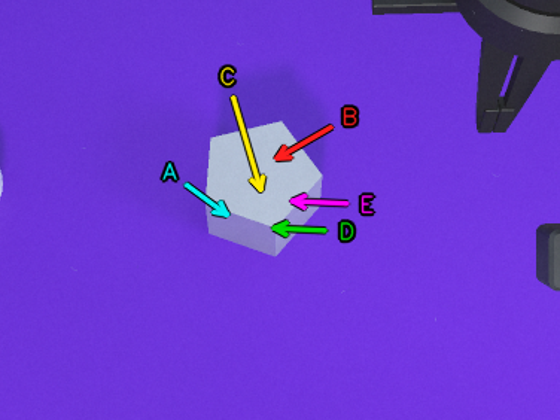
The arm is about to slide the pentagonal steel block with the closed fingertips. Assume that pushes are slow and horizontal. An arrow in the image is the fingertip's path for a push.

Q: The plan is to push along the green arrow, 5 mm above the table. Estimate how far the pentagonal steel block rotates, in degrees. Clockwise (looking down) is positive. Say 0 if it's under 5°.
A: 27

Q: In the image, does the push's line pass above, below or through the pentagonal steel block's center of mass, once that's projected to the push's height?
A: Below it

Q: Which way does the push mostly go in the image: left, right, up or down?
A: left

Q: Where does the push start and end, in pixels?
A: From (324, 230) to (274, 228)
